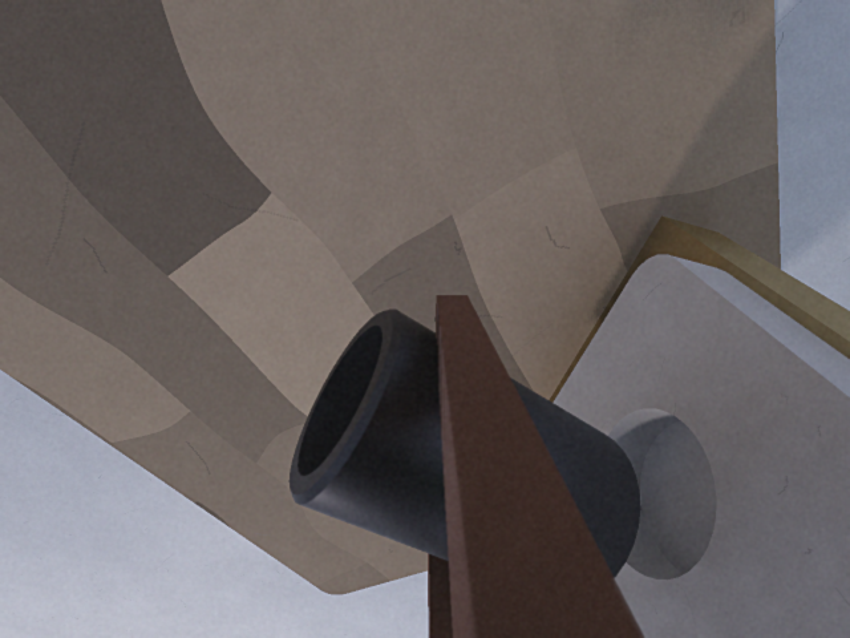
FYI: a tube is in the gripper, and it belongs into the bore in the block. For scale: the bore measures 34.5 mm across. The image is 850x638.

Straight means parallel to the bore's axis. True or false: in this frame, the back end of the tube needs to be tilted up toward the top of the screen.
False
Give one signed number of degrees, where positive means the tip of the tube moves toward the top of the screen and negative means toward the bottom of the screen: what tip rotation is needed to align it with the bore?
13
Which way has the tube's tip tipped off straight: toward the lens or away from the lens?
Away from the lens, by 15°.
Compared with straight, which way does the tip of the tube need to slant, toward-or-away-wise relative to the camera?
Toward the camera
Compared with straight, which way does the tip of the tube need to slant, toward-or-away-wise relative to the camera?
Toward the camera
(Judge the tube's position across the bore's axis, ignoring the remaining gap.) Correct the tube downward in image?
No
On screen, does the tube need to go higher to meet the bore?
Yes
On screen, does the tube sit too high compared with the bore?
No
